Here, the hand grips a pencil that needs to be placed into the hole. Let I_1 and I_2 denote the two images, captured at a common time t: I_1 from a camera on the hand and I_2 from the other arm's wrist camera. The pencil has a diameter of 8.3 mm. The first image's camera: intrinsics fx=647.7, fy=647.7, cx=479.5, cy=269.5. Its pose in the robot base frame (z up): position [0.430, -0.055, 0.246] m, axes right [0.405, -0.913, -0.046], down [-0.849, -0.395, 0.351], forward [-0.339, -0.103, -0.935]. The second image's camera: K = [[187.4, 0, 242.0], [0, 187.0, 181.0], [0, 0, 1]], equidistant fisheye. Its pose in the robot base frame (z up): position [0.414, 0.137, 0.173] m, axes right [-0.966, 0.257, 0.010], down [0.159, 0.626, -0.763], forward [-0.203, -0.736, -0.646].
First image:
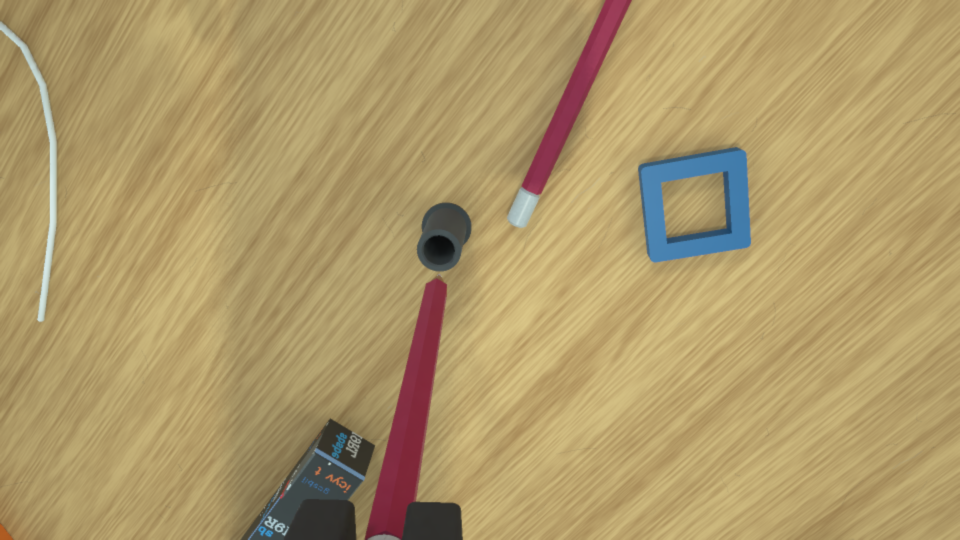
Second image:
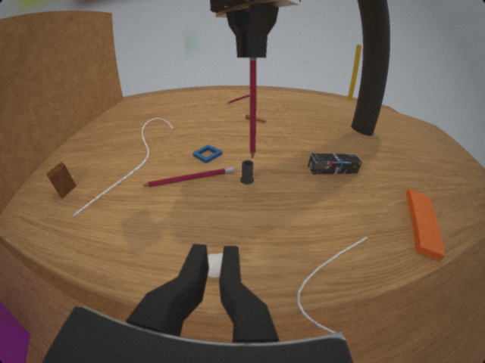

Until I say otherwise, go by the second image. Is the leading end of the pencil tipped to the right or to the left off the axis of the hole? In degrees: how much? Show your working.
Leading end at (252, 160)
50 mm back along its center line: (252, 126)
If it were straight, that would be at (254, 126)
The difference has a component of 1.2 px to the left
At about 0.81 px/mm, that's 1.2 / 0.81 = 1.5 mm
Its back end leans asin(1.5 / 50) = 2° that way, so its leading end points to the right
=> 2° right
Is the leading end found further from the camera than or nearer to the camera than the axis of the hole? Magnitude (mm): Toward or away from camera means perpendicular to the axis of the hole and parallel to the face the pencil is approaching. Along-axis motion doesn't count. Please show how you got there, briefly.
The second image: leading end at (252, 160), hole at (247, 163)
The first image: leading end at (439, 274), hole at (438, 250)
Let g be the gap along the axis, d the offset away from the second image's camera, and s the offset to the right in the second image
s ≈ 6.4 mm
In the second image it looks 4.3 mm out along the axis: 0.82 g + 0.57 d - 0.01 s = 4.3
In the first image it looks 2.8 mm across the axis (right is positive): 0.91 d - 0.4 s = 2.8
Solving: g = 1.2 mm, d = 5.9 mm
=> 5.9 mm further
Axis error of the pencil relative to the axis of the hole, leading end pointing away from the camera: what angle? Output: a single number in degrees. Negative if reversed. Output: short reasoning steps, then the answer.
If it were straight, the pencil would be seen about 56° from end-on
It's seen about 58° from end-on
Its back end leans 58 - 56 = 2° further from the camera, so its leading end points nearer to the camera
=> -2
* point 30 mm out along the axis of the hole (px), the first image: (428, 282)
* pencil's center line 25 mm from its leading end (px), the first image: (433, 302)
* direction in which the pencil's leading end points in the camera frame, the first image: [0.01, -0.35, 0.94]
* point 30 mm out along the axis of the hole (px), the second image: (248, 143)
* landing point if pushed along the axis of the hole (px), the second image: (252, 161)
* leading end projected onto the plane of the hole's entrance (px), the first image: (439, 273)
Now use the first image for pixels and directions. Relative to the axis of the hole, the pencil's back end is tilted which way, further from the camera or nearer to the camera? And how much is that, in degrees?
1° nearer
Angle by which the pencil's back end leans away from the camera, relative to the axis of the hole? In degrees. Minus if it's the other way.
-1
